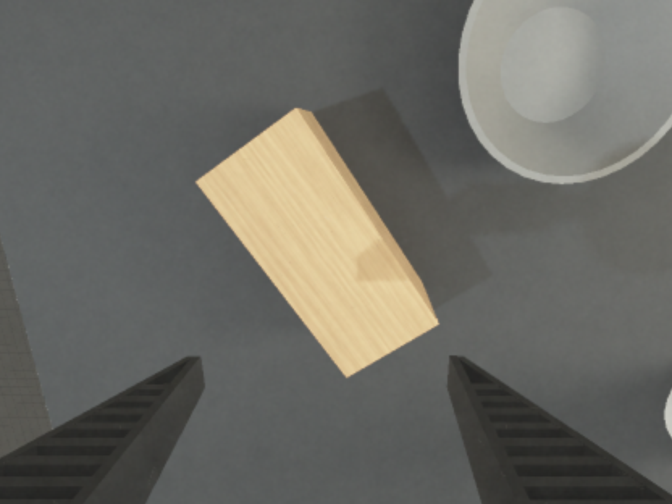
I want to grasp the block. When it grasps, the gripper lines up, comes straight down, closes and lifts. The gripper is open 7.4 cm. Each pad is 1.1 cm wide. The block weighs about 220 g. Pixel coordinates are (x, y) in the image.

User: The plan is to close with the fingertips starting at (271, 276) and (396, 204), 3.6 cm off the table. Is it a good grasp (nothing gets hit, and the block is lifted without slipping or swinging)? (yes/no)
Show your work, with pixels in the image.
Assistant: Way in: clear.
The fingers overlap it by 2.5 cm from their tips.
Width at the pads: 5.3 cm
Once gripped, the pads press on it head-on.
Weight: about 220 g
Center of mass: (328, 240), 0.2 cm horizontally from the middle of where it's gripped
The pads can hold that.
Answer: yes
